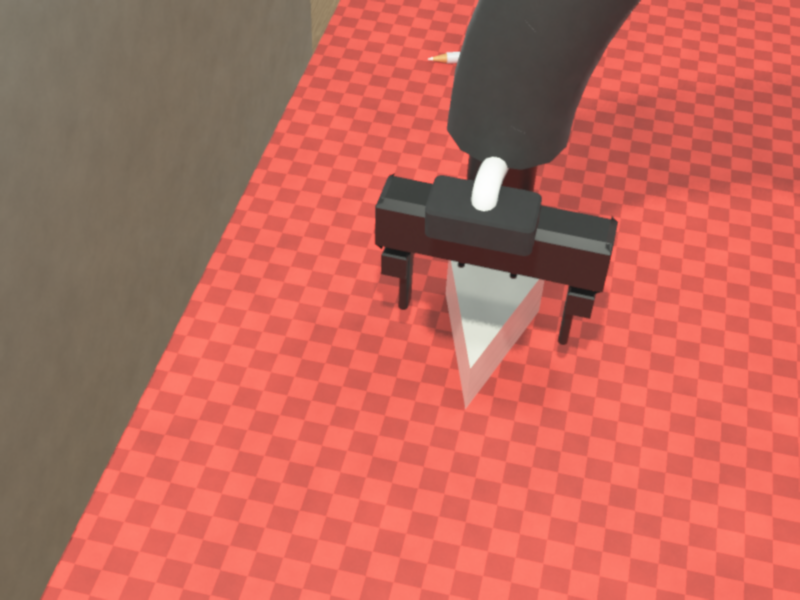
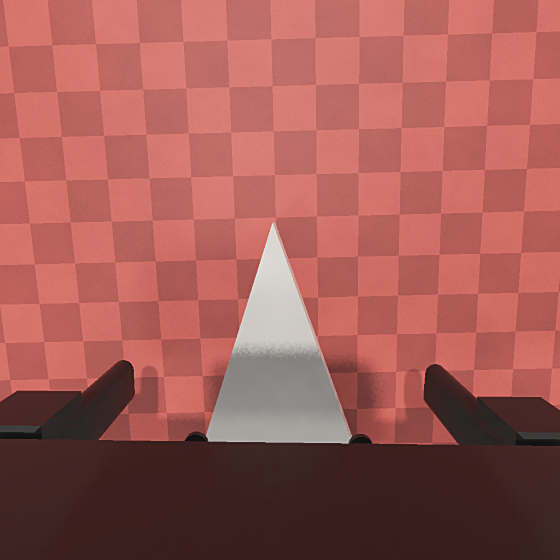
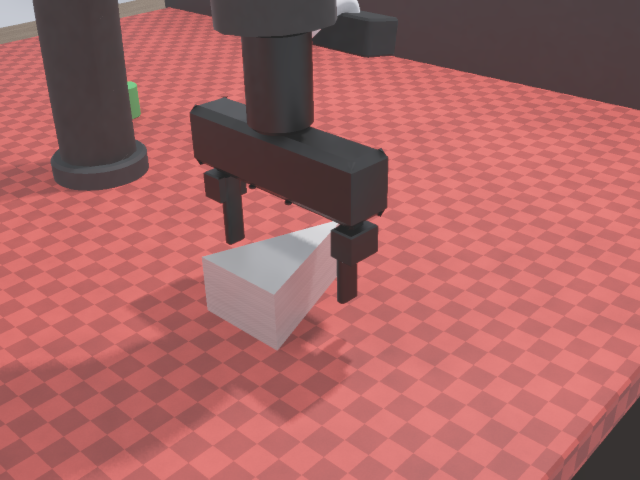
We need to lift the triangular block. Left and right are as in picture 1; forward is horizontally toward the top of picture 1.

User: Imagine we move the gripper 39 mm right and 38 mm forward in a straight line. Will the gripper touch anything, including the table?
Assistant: Yes
